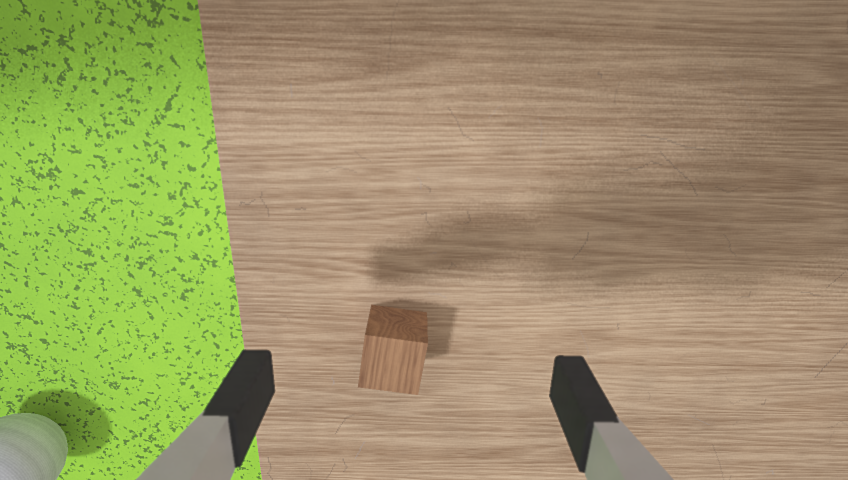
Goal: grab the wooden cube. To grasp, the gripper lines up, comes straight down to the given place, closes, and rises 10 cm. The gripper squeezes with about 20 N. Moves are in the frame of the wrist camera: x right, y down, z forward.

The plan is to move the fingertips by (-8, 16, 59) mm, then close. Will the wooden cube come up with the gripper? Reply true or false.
true
